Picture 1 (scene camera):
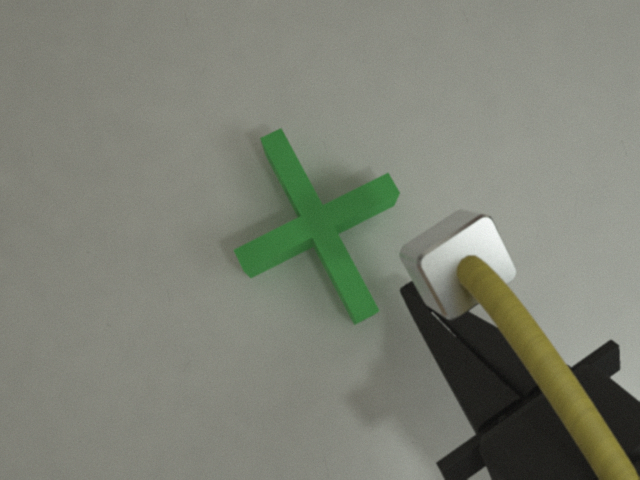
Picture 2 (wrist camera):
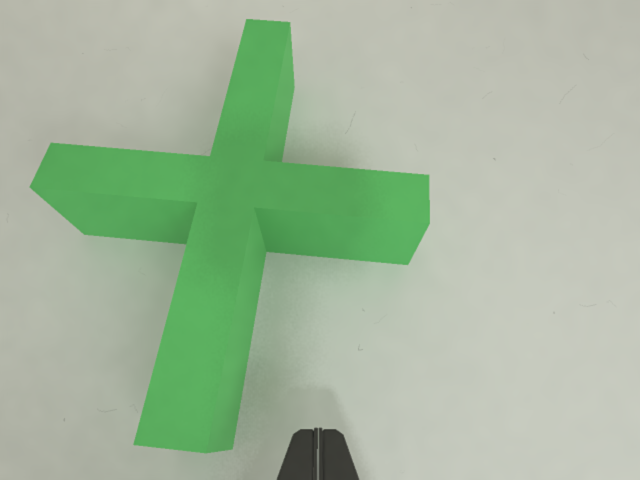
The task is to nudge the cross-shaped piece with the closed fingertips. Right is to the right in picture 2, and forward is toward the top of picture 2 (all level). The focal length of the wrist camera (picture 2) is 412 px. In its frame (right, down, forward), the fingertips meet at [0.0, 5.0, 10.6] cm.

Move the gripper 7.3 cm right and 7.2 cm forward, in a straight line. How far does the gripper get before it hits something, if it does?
All the way

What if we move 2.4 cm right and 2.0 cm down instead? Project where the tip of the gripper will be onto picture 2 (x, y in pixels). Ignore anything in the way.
[396, 436]

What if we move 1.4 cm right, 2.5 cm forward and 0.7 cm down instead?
[365, 343]
